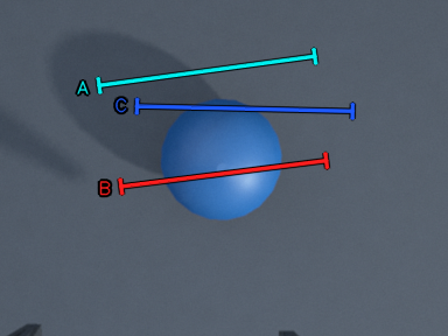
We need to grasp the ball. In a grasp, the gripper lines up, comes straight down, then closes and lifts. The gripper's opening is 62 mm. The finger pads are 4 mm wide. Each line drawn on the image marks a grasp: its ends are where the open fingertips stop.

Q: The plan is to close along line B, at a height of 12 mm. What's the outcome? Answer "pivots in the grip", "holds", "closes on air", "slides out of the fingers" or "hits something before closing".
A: holds
